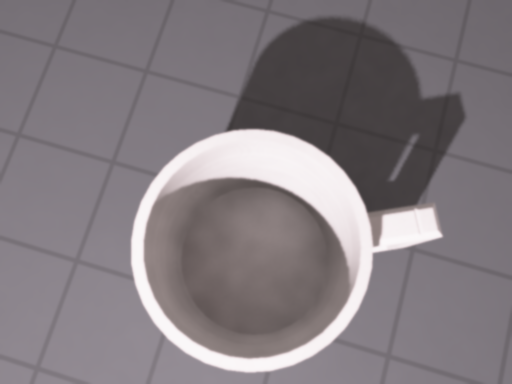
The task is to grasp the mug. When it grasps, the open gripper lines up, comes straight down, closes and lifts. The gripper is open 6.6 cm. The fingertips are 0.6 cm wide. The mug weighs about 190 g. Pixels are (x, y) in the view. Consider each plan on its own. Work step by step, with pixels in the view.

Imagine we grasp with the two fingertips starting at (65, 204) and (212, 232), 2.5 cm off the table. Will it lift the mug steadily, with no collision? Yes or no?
Way in: clear.
The fingers overlap it by 5.4 cm from their tips.
Width at the pads: 0.3 cm
Once gripped, the pads press on it about 5° from head-on.
Weight: about 190 g
Center of mass: (268, 252), 4.1 cm horizontally from the middle of where it's gripped
The pads can hold that.
Answer: Yes

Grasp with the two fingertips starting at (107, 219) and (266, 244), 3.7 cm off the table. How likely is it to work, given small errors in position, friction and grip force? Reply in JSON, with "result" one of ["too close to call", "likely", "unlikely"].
Way in: clear.
The fingers overlap it by 4.2 cm from their tips.
Width at the pads: 0.4 cm
Once gripped, the pads press on it head-on.
Weight: about 190 g
Center of mass: (268, 252), 4.2 cm horizontally from the middle of where it's gripped
The pads can hold that.
Answer: {"result": "likely"}
